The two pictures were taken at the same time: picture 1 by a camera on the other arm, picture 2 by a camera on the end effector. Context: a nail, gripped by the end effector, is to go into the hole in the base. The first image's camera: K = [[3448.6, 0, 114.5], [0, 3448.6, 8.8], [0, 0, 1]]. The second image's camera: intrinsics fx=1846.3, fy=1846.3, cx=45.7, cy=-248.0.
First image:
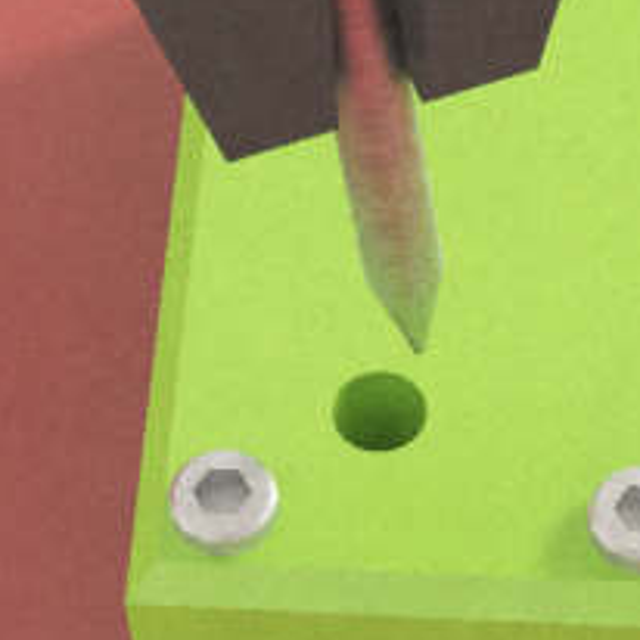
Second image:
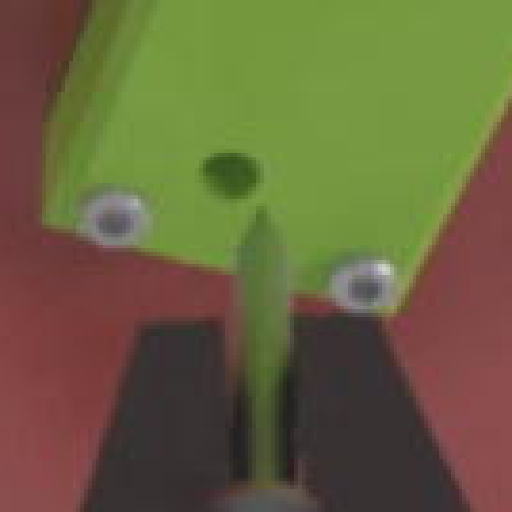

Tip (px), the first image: (419, 349)
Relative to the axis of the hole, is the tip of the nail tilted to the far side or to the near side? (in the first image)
Near side
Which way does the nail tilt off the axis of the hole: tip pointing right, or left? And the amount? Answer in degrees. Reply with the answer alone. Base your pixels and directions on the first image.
Right, 5 deg
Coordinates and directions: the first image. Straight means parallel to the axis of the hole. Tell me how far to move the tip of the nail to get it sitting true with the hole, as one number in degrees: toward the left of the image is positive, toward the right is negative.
5°
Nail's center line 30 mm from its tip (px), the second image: (264, 435)
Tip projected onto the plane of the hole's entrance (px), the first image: (422, 395)
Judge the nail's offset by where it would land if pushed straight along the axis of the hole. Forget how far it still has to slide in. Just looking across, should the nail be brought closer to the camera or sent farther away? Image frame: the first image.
closer
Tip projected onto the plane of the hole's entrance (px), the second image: (259, 173)
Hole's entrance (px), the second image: (229, 176)
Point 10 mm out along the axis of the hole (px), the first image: (372, 316)
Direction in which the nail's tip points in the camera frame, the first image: [0.19, 0.73, 0.66]
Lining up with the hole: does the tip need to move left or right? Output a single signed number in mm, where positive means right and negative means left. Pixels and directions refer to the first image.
-2.6
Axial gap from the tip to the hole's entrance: 4.9 mm
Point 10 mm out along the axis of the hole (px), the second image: (234, 254)
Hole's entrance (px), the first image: (379, 411)
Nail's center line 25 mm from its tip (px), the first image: (359, 39)
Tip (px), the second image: (262, 210)
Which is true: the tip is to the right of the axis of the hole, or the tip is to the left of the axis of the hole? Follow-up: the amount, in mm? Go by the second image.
Right, 2.8 mm
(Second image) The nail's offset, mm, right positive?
2.8 mm
